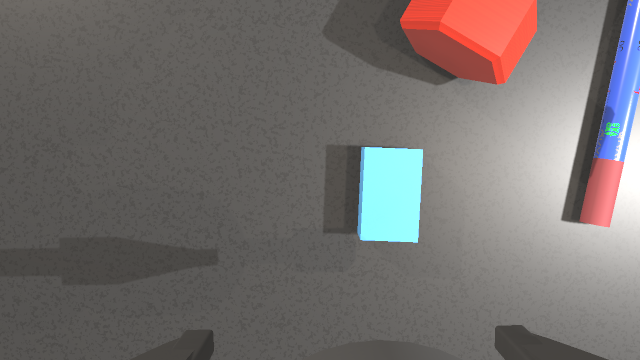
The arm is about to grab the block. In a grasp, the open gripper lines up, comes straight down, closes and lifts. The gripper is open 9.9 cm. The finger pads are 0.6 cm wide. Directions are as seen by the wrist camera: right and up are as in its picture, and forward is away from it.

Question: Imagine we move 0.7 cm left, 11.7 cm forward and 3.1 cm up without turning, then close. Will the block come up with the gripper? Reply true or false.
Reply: false

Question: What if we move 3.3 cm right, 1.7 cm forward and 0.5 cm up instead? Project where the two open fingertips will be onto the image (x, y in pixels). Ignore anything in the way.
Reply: [308, 312] and [560, 308]

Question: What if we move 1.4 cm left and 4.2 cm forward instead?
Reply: [205, 307] and [426, 304]

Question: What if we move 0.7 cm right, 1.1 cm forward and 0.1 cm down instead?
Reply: [238, 333] and [500, 329]

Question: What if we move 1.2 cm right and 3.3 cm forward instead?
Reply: [260, 313] and [492, 309]

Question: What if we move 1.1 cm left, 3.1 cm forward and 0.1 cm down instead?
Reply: [205, 316] and [439, 313]

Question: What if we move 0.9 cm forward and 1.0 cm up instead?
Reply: [219, 306] and [484, 302]
